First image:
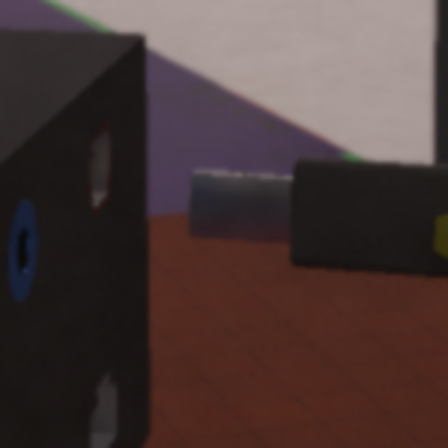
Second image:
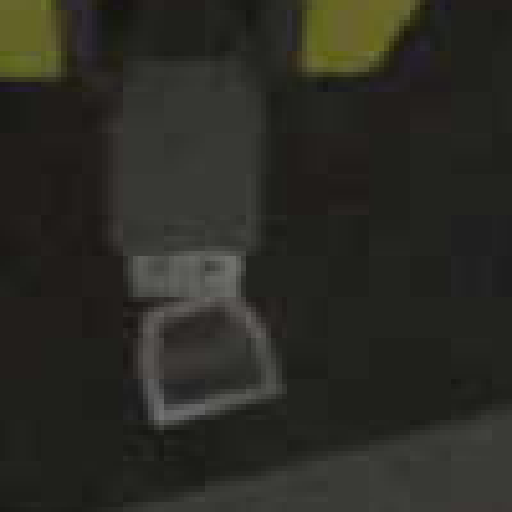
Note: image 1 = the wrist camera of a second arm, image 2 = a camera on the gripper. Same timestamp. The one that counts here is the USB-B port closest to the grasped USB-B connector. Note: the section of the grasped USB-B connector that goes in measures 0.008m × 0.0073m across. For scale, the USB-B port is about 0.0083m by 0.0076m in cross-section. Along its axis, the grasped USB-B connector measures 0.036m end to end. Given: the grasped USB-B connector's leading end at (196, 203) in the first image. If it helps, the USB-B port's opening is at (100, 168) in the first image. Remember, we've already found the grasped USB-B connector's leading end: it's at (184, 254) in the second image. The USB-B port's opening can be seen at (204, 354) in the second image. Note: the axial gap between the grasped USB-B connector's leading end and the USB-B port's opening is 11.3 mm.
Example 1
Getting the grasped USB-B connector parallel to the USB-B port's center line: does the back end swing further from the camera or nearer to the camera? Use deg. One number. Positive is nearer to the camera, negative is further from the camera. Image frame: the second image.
1
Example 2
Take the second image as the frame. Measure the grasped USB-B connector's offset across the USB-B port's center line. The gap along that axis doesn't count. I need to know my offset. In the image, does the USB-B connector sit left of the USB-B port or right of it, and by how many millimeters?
Left of it, 0.7 mm
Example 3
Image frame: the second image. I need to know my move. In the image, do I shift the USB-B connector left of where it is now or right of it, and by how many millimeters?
Right of it, 0.7 mm
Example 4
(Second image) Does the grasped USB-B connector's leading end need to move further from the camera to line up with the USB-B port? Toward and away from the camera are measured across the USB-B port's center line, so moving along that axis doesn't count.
No
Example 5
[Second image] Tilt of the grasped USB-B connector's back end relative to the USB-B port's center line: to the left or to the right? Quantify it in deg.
2° right
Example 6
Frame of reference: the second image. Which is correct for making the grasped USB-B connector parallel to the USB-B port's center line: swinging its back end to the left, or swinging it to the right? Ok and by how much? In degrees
2° left
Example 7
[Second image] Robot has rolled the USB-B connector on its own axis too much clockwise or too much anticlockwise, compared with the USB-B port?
clockwise
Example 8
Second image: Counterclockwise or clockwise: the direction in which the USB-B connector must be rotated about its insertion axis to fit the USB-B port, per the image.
counterclockwise
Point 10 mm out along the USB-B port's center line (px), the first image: (184, 172)
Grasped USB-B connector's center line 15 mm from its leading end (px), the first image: (325, 212)
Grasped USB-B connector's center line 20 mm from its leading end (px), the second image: (182, 128)
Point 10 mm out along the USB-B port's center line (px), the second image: (198, 303)
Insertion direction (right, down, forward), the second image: [0.04, 0.35, 0.94]
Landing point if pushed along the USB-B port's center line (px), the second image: (191, 314)
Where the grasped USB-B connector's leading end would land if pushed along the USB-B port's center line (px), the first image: (100, 198)
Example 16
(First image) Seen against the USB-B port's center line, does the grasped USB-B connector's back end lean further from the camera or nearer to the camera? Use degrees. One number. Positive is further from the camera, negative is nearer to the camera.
-2
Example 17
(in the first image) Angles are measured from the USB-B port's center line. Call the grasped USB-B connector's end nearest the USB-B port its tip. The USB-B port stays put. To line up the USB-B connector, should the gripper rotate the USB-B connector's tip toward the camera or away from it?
Rotate the tip 2° toward the camera.
